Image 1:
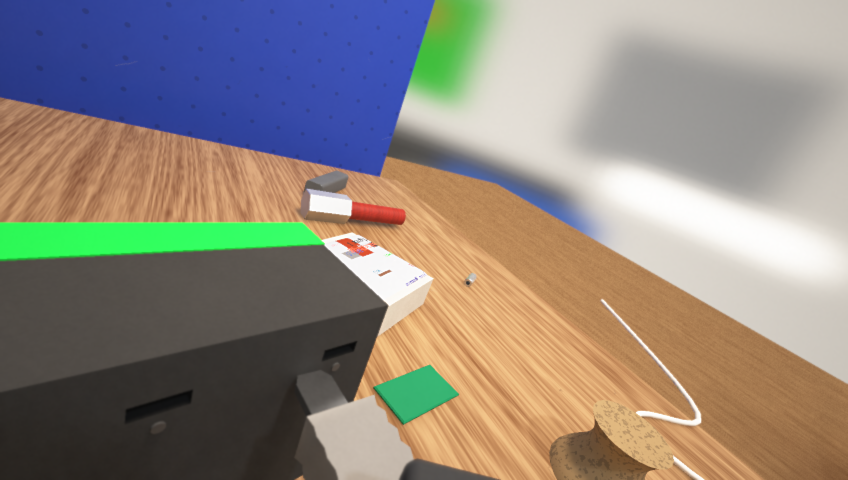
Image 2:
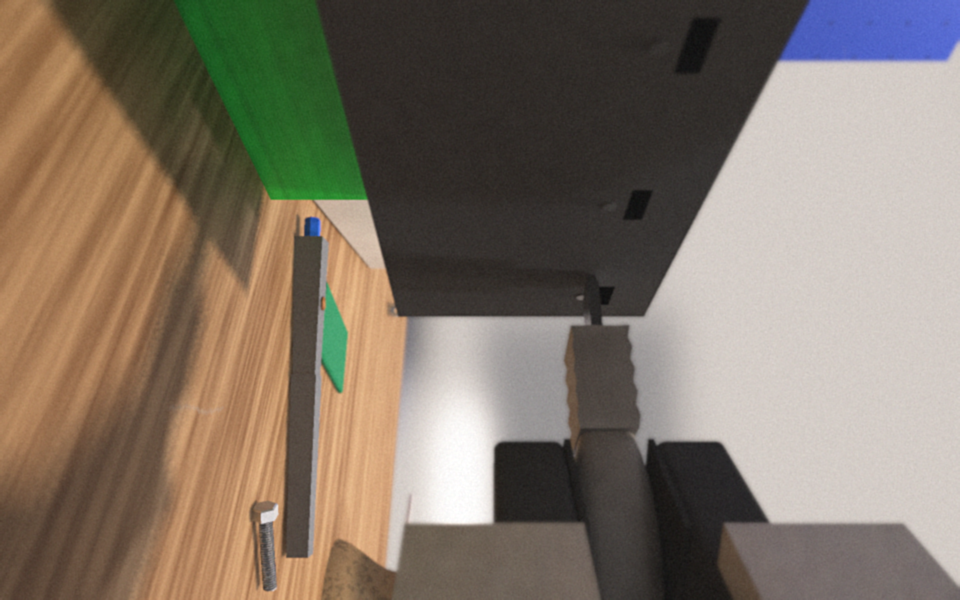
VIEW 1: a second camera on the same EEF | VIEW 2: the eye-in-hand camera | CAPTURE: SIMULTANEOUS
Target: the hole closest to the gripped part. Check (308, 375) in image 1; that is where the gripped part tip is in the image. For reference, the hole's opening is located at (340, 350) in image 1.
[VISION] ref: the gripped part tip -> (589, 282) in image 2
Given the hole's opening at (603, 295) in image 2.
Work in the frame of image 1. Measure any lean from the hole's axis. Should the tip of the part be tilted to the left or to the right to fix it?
The tip should be tilted to the left.
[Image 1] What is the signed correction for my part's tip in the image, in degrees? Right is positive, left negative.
-5°
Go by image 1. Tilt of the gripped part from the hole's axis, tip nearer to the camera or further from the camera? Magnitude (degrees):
4° further
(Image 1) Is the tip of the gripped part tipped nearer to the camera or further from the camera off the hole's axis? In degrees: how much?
4° further
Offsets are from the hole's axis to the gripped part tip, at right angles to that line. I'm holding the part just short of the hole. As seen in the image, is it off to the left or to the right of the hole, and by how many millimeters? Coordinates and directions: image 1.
To the left, 7.7 mm
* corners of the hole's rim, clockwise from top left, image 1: (324, 350), (357, 340), (353, 351), (321, 361)
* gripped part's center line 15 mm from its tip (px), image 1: (341, 434)
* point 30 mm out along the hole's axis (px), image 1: (435, 463)
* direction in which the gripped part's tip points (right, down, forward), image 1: [-0.59, -0.47, 0.65]
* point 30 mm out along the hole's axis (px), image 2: (616, 449)
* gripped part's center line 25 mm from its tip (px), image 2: (601, 407)
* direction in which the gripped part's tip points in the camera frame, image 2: [0.00, -0.86, 0.52]
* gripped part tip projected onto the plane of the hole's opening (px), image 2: (589, 280)
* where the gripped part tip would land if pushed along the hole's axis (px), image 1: (307, 373)
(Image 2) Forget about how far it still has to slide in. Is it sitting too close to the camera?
Yes
